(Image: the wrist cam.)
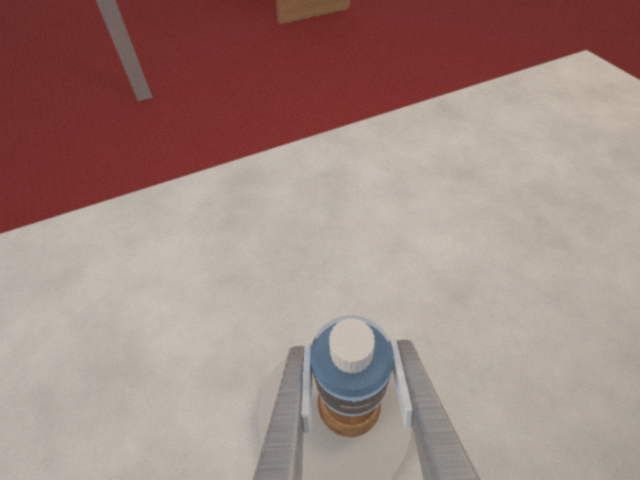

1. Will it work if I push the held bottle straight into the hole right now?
No. Tilt the held bottle's top 3° right, pivoting on its lower end. Shift the held bottle 5.2 mm right and 17.8 mm up in the image. Then push it straight in.
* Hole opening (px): (350, 395)
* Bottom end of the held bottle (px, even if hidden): (351, 378)
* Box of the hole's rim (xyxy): [323, 368, 377, 424]
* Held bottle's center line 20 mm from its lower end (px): (351, 363)
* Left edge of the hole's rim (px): (323, 395)
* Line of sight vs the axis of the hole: 16°
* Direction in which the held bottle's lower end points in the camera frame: [0.06, 0.58, 0.81]
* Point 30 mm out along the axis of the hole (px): (353, 380)
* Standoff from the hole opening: 86.5 mm
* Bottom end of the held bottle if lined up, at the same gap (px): (360, 339)
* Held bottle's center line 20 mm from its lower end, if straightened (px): (354, 361)
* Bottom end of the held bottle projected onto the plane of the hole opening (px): (343, 426)
